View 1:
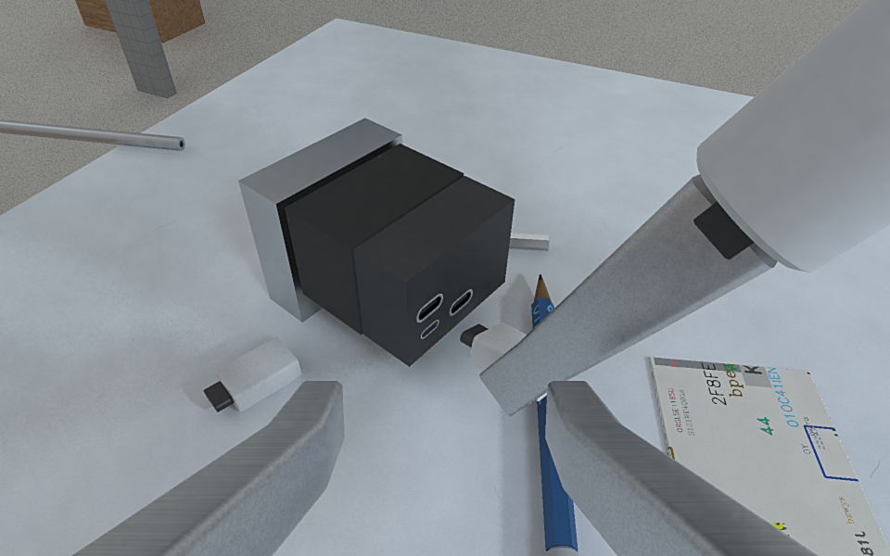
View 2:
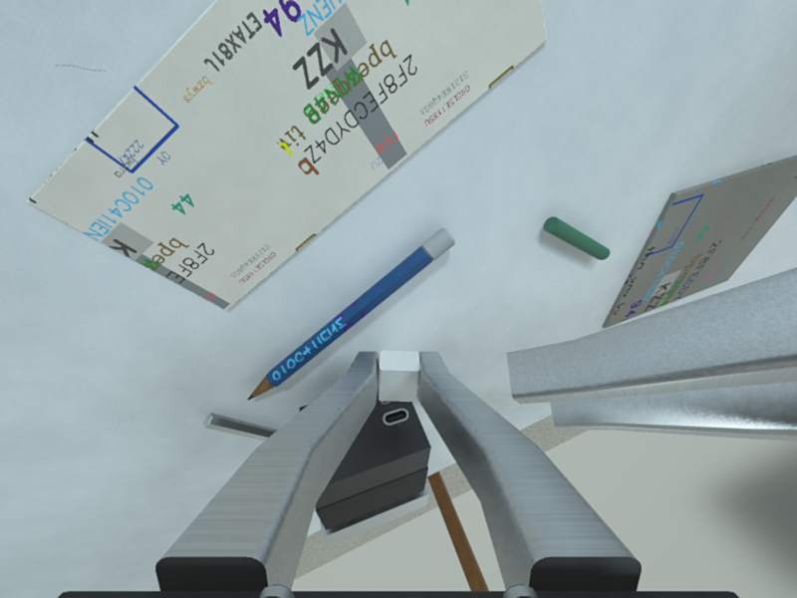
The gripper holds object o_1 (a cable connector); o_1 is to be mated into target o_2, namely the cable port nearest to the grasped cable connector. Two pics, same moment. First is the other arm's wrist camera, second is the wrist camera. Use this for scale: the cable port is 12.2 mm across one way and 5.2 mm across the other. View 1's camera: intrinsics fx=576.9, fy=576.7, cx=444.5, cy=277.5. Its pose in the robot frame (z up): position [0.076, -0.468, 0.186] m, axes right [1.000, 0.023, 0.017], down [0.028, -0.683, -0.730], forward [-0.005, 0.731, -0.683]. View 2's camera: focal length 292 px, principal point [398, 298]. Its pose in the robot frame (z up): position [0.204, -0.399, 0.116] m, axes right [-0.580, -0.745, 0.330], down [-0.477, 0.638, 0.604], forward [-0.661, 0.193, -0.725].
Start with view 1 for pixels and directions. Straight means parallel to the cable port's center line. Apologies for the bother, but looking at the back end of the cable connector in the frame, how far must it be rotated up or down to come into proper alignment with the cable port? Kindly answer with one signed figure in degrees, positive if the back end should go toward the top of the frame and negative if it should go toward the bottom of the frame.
-3°
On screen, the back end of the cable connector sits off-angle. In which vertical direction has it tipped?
Up
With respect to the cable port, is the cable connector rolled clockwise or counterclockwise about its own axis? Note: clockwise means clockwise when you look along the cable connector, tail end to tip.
Clockwise
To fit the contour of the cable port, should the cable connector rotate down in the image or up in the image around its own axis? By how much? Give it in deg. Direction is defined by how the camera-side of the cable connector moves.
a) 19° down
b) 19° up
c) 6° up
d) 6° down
a
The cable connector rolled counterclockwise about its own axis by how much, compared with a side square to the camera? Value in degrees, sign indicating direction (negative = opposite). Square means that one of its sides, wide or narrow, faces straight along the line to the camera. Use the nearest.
+34
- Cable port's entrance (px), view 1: [429, 307]
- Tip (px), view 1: [469, 332]
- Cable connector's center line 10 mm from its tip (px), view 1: [493, 345]
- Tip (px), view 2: [396, 398]
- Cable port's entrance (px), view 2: [395, 416]
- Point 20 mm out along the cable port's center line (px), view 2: [396, 395]
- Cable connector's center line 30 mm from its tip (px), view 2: [399, 364]
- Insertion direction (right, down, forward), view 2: [-0.01, 0.77, 0.64]
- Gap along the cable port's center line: 18.0 mm
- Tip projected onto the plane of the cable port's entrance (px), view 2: [396, 417]
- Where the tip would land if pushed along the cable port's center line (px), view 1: [429, 307]
